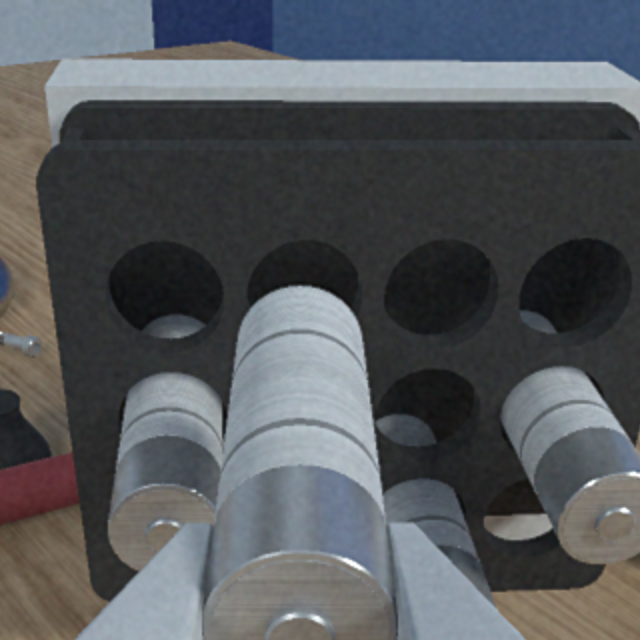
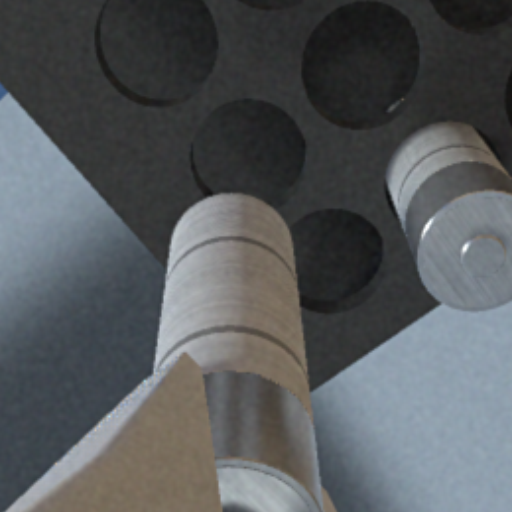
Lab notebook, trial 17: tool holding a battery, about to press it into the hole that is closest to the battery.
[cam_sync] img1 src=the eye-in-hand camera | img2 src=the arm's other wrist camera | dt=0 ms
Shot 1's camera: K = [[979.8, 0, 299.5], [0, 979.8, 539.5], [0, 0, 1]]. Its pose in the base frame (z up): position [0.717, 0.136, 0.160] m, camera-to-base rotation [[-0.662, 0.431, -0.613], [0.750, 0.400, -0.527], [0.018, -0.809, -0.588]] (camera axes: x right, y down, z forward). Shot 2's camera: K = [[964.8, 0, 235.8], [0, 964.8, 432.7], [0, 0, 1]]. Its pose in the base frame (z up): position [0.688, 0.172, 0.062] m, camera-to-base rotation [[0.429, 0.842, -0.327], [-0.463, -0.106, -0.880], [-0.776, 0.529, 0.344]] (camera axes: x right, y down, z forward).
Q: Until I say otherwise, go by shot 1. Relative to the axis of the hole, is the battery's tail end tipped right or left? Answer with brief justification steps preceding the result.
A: Leading end at (300, 345)
50 mm back along its center line: (300, 540)
If it were straight, that would be at (333, 547)
The difference has a component of 31.6 px left
At about 9.48 px/mm, that's 31.6 / 9.48 = 3.3 mm
Its tail end leans asin(3.3 / 50) = 4° that way, so its leading end points right
Answer: Left
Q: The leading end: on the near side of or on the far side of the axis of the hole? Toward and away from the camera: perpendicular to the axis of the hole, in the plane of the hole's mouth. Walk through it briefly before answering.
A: Shot 1: leading end at (300, 345), hole at (304, 297)
Shot 2: leading end at (231, 251), hole at (248, 159)
Let g be the gap along the axis, d the offset away from shot 1's camera, and s the offset to the right in shot 1
s ≈ -2.1 mm
In shot 1 it looks 6.6 mm out along the axis: 0.38 g + 0.92 d + 0.01 s = 6.6
In shot 2 it looks 13.4 mm out along the axis: 0.26 g - 0.78 d - 0.57 s = 13.4
Solving: g = 30.6 mm, d = -5.4 mm
Answer: Near side
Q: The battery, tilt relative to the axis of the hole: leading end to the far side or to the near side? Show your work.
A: If it were straight, the battery would be seen about 25° from end-on
It's seen about 24° from end-on
Its tail end leans 25 - 24 = 1° to the near side, so its leading end points to the far side
Answer: Far side
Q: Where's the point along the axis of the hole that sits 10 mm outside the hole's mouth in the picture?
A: (309, 320)
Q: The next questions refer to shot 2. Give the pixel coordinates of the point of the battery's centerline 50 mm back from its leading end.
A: (229, 444)
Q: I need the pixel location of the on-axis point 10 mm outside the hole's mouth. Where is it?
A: (247, 175)
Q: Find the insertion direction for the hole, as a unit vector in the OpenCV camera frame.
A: [0.03, -0.51, 0.86]
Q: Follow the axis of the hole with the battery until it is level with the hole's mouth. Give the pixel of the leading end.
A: (237, 190)
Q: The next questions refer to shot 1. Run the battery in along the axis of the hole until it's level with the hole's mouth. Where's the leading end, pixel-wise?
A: (287, 270)
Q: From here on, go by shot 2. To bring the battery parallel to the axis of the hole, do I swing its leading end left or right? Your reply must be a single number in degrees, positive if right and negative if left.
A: 2
